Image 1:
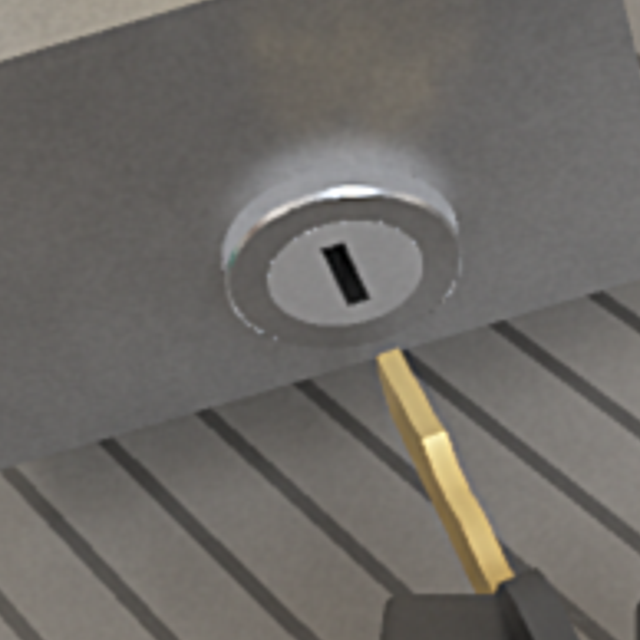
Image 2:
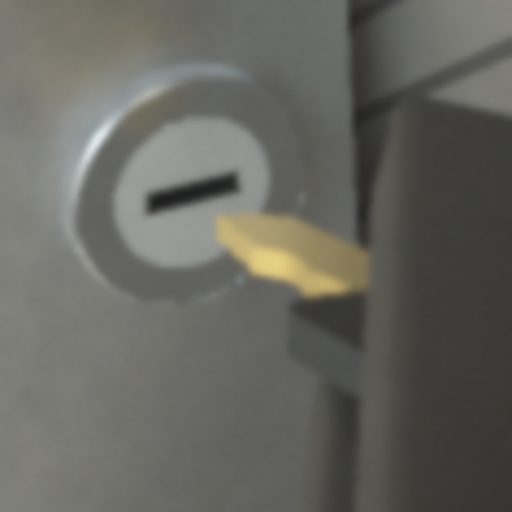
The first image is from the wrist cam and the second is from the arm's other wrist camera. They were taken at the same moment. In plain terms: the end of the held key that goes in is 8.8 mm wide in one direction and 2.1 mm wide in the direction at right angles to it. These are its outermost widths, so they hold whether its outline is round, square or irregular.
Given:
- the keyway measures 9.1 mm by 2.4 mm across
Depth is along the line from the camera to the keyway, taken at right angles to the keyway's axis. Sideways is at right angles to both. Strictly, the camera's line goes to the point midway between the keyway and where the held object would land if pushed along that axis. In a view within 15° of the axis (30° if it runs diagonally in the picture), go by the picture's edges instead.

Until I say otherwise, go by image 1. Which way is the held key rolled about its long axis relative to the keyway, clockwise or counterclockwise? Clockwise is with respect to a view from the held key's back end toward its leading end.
clockwise
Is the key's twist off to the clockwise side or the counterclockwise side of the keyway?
clockwise
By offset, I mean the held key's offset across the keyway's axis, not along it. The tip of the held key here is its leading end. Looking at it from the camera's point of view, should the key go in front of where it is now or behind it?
behind
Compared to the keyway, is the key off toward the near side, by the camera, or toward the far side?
Toward the near side, 1.2 mm.
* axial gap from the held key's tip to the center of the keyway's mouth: 12.2 mm
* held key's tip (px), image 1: [388, 360]
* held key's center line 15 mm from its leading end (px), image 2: [313, 266]
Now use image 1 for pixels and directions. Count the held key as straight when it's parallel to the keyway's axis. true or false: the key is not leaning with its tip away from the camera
true
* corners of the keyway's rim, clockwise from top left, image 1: [319, 248], [344, 241], [371, 299], [347, 306]
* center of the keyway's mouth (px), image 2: [192, 192]
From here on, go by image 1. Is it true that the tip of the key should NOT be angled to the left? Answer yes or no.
yes
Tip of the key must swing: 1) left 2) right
2
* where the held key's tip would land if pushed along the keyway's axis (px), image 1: [369, 261]
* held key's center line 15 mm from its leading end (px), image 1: [452, 492]
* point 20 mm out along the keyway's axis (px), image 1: [374, 443]
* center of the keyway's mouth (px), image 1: [345, 274]
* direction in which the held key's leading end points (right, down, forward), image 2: [-0.52, -0.01, 0.85]
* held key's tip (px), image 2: [231, 226]
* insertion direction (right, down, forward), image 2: [-0.45, -0.23, 0.86]
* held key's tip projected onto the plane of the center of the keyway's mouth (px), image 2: [182, 169]
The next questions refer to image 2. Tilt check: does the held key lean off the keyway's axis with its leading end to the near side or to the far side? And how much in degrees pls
7° to the far side
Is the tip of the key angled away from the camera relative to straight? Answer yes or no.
yes
